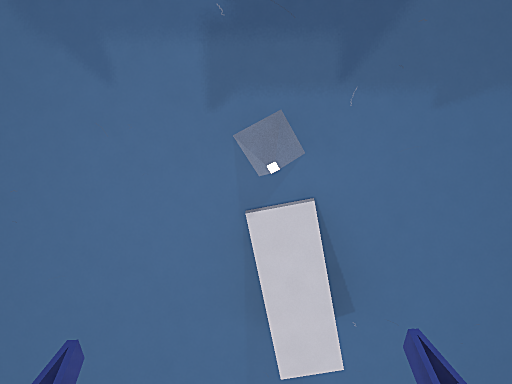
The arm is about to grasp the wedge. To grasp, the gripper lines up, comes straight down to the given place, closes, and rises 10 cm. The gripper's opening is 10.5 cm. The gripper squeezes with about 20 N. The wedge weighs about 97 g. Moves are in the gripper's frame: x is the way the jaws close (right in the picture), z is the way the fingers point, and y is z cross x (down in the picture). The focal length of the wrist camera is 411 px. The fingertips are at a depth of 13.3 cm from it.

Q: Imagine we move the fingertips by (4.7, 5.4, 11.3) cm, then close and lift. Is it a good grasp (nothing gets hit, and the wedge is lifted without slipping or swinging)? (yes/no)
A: yes

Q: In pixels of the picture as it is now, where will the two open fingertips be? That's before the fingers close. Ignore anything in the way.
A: (235, 247) and (400, 243)

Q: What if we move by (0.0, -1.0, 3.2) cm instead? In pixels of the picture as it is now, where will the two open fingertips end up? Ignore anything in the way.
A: (103, 257) and (381, 249)

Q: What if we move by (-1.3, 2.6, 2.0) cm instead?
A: (79, 349) and (344, 340)

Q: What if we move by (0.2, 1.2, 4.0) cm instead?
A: (124, 286) and (373, 279)

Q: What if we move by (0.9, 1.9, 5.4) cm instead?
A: (148, 274) and (376, 268)
